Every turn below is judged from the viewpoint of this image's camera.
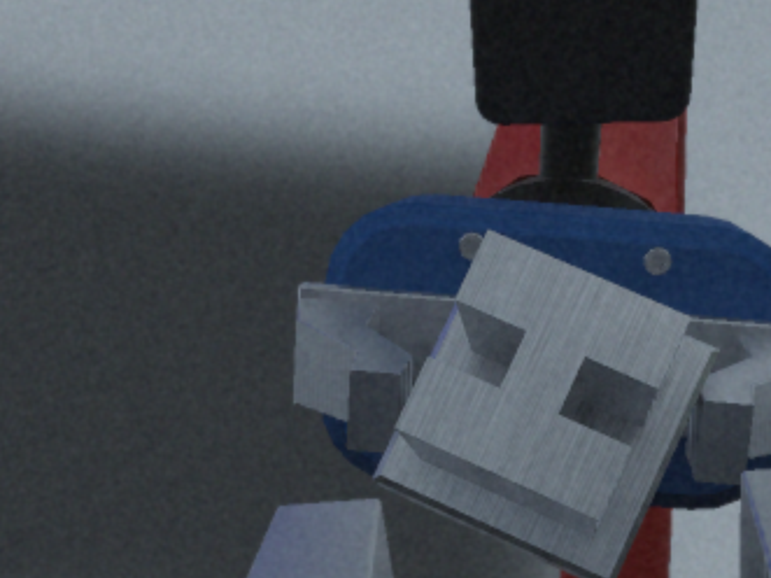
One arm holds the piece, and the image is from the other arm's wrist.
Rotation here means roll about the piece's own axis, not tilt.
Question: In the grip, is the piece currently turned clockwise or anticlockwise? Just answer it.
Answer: clockwise

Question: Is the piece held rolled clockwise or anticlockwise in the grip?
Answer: clockwise
